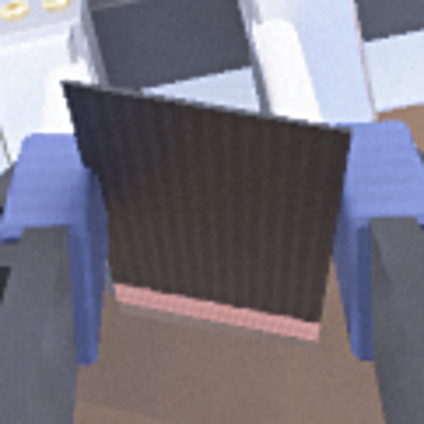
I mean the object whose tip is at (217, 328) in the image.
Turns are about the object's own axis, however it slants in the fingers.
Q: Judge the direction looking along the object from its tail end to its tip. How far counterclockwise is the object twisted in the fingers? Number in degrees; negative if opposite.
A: -13
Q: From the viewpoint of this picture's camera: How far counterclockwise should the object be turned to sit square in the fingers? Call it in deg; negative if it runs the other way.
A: 13
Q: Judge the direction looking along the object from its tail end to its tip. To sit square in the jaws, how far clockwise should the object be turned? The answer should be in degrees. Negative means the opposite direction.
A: -13
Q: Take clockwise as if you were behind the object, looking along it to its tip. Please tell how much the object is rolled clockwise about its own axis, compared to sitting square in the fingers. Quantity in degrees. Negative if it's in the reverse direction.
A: 13
